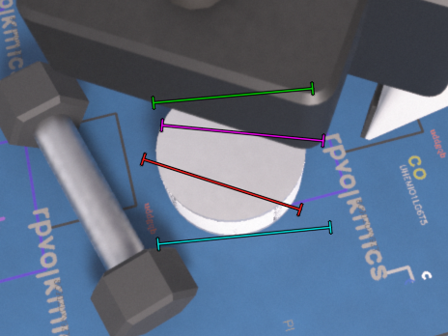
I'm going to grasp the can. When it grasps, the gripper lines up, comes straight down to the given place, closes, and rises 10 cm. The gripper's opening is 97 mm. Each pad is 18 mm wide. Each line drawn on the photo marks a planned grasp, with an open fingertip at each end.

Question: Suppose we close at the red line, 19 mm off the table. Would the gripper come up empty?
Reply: No.
